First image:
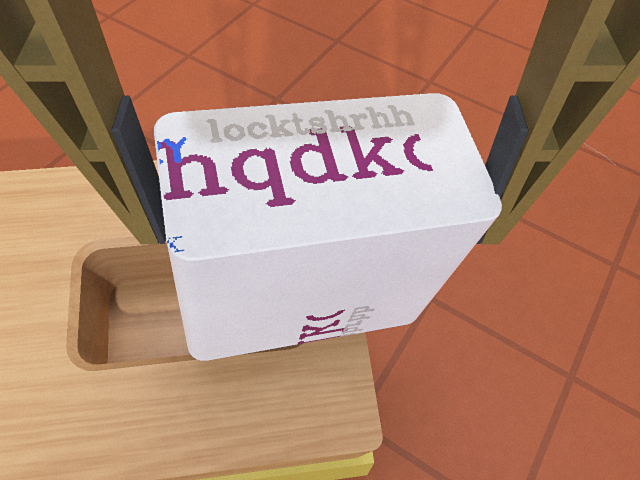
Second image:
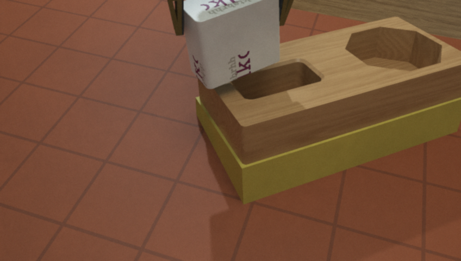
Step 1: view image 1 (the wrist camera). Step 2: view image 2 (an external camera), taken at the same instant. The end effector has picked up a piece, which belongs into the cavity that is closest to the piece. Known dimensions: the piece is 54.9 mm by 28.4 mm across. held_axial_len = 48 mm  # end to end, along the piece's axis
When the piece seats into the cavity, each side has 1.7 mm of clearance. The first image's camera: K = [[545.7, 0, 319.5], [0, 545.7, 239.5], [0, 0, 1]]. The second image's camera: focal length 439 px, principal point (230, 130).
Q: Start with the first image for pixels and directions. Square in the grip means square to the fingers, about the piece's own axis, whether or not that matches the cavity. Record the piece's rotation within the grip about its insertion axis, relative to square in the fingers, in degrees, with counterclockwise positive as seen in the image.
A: +13°
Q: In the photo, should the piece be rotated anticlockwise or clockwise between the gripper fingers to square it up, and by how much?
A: It should be rotated 13° clockwise between the fingers.
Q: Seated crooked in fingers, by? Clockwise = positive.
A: -13°
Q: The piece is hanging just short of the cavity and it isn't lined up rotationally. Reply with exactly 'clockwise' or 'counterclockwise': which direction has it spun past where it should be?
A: counterclockwise
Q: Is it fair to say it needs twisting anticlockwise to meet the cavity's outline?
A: No
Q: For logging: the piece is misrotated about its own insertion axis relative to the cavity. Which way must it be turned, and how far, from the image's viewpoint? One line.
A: clockwise 6 degrees
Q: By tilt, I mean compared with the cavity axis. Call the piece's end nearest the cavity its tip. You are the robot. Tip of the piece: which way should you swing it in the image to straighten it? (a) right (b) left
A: a
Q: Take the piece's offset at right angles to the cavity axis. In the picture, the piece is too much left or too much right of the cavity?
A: Too much right
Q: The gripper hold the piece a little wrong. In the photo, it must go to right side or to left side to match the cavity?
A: Left side
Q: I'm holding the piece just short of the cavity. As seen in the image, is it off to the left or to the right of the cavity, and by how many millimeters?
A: To the right, 26.3 mm
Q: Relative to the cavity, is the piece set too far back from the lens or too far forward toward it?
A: Too far forward toward the lens, 9.1 mm.
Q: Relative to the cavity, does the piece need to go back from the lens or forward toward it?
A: Back from the lens, 9.1 mm.
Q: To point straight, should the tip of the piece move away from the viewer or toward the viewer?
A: away
